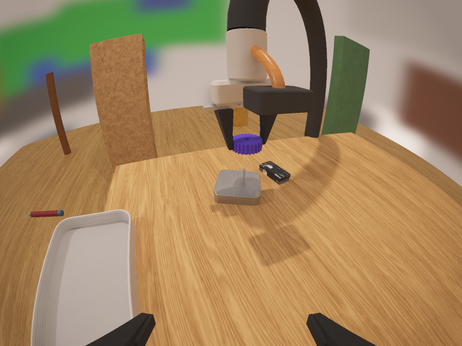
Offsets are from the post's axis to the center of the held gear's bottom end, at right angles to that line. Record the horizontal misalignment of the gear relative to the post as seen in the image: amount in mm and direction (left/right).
3 mm right
